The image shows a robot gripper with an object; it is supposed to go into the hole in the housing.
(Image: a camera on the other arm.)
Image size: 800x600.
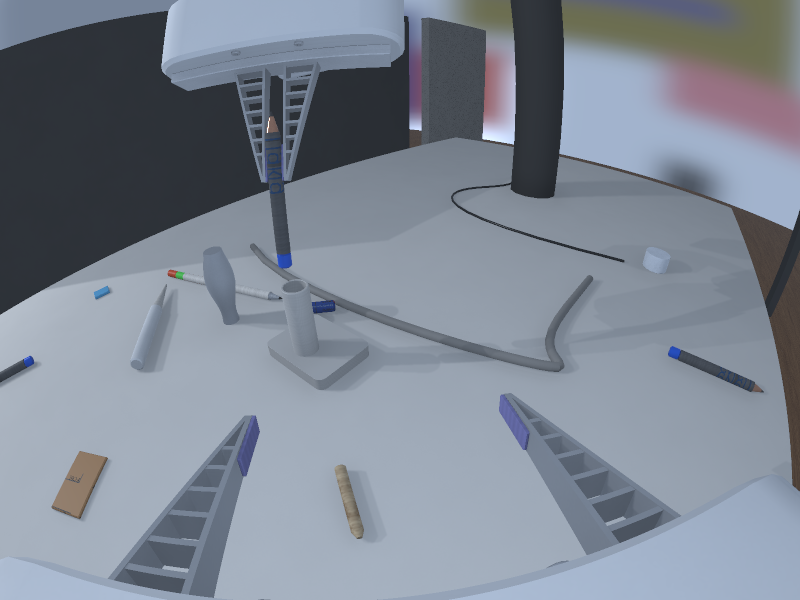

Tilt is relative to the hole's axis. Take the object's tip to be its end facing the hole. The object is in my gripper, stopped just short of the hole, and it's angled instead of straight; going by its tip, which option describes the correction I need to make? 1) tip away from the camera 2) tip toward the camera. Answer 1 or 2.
1

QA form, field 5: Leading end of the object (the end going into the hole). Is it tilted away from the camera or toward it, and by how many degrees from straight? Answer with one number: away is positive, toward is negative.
-7.2°

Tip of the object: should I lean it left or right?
Right.

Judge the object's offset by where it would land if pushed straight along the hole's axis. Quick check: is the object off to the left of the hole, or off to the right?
It's off to the left.

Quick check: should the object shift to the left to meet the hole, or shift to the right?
It should shift to the right.

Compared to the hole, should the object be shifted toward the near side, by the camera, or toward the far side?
Toward the near side, 5.7 mm.
